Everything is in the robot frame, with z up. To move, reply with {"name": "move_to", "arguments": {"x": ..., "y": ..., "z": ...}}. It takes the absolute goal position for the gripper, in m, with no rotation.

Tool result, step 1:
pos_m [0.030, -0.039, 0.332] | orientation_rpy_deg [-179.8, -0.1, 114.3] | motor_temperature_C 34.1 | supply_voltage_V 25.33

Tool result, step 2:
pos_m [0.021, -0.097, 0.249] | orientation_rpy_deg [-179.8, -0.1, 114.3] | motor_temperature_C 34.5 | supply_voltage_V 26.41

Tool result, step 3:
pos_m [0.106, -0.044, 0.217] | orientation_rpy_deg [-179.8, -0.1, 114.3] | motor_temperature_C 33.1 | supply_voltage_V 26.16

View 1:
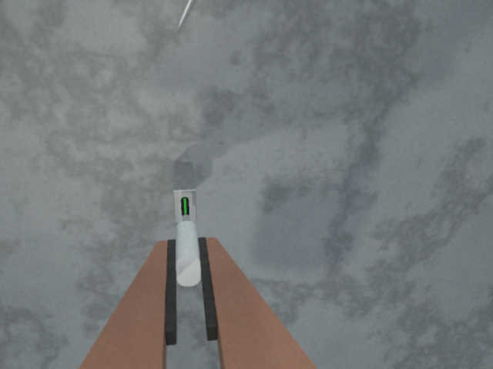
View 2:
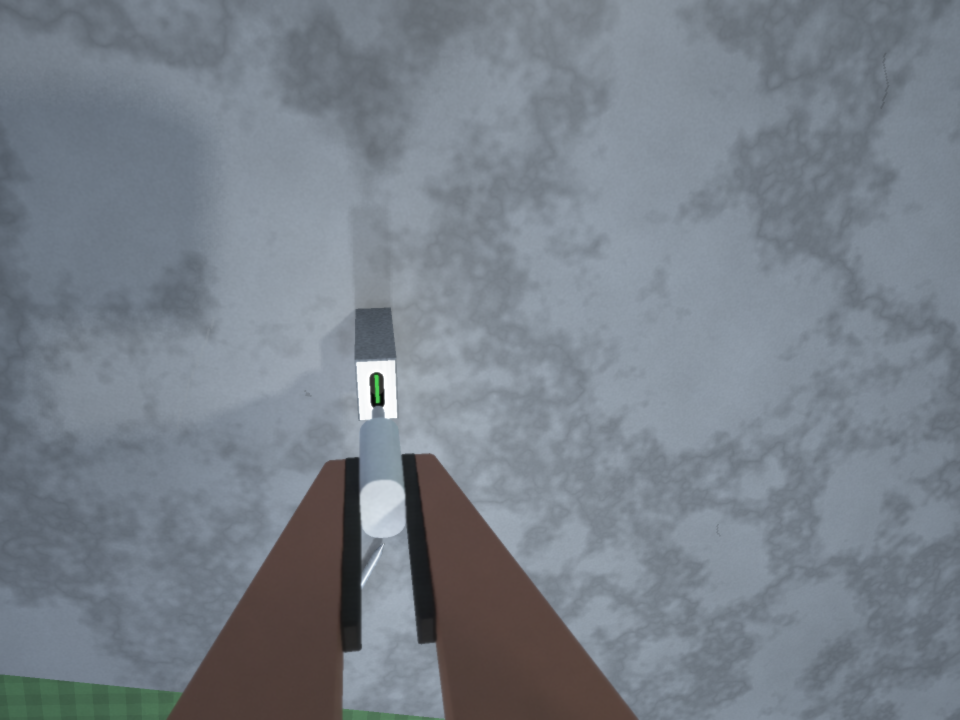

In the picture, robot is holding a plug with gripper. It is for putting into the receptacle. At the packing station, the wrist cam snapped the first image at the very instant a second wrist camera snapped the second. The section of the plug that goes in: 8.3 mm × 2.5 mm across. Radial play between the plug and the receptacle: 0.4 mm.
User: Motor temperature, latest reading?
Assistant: 33.1 C

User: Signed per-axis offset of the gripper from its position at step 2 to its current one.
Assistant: [0.085, 0.053, -0.032]

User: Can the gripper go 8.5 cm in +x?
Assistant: {"name": "move_to", "arguments": {"x": 0.191, "y": -0.044, "z": 0.217}}

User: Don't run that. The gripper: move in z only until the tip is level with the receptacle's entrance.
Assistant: {"name": "move_to", "arguments": {"x": 0.106, "y": -0.044, "z": 0.203}}
